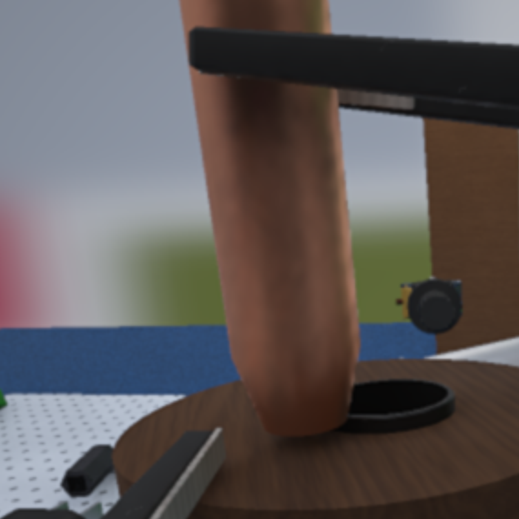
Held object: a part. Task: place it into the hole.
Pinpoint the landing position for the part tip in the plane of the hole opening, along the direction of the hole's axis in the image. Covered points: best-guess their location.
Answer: (305, 423)

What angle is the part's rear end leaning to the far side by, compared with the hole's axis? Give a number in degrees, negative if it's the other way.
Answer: -2

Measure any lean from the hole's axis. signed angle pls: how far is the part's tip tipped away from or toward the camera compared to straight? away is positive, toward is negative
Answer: +2°

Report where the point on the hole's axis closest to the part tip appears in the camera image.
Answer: (384, 394)

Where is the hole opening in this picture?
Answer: (385, 396)

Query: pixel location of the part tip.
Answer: (305, 421)

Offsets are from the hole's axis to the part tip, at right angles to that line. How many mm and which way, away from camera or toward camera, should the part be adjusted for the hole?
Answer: 16.1 mm away from the camera.

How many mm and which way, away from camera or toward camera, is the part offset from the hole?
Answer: 16.1 mm toward the camera.

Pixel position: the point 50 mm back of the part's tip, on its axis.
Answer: (277, 187)

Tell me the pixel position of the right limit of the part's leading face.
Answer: (346, 417)

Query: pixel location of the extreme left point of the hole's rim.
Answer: (320, 402)

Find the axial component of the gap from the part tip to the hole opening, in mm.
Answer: 0.4 mm
